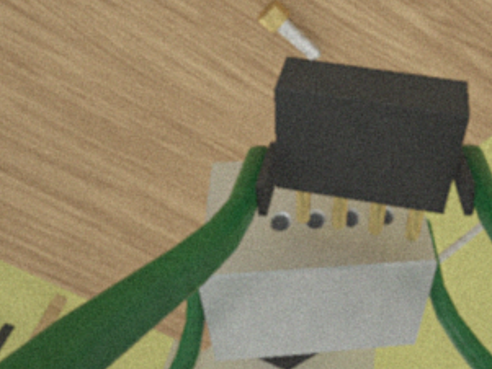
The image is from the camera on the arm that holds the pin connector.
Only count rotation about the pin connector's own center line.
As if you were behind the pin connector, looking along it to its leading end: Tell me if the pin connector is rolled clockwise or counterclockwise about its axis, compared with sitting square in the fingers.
clockwise
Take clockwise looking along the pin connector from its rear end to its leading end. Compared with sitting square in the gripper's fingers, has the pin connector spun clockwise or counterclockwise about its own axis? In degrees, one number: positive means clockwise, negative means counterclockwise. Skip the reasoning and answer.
+7
